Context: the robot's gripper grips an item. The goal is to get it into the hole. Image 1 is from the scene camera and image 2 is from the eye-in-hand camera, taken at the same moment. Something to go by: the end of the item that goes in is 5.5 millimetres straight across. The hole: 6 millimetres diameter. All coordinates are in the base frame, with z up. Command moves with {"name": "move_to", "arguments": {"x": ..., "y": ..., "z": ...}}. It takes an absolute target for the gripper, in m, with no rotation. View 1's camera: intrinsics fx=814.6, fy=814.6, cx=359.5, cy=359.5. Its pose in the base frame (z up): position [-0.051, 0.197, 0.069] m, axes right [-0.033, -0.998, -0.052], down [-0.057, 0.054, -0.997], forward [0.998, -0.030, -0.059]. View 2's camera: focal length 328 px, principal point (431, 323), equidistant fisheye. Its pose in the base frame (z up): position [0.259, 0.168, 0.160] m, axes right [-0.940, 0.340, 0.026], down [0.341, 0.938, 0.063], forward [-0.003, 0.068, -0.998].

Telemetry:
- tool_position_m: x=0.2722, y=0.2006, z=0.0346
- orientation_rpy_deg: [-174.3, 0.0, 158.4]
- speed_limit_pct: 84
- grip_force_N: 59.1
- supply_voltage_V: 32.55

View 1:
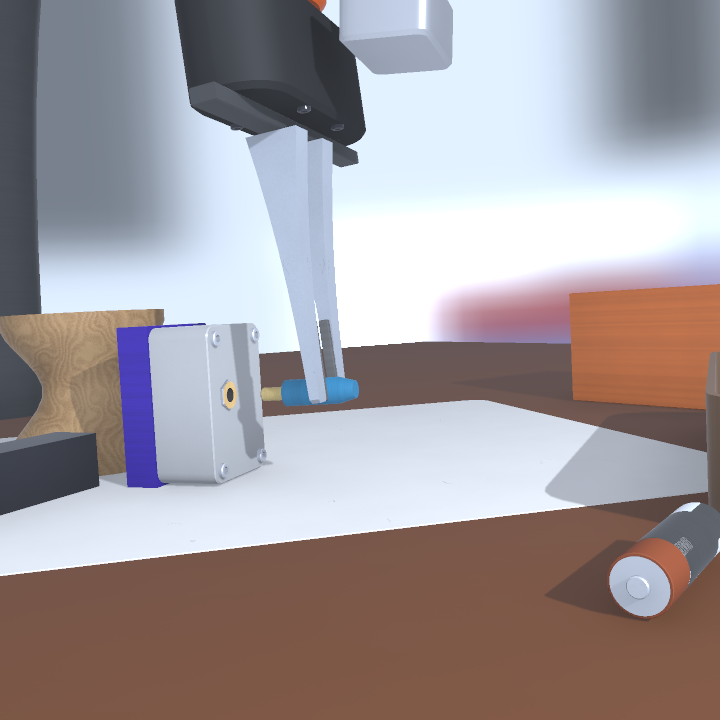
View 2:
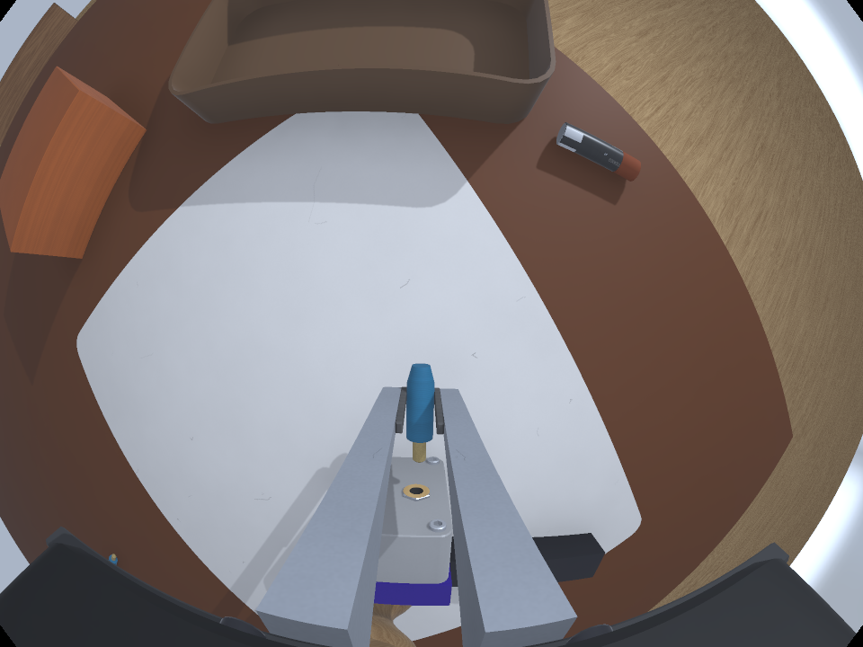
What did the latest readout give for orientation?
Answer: [-174.3, 0.0, 158.4]

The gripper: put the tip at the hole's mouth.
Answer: {"name": "move_to", "arguments": {"x": 0.2788, "y": 0.2146, "z": 0.0345}}

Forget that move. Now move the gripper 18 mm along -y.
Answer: {"name": "move_to", "arguments": {"x": 0.2722, "y": 0.1826, "z": 0.0346}}
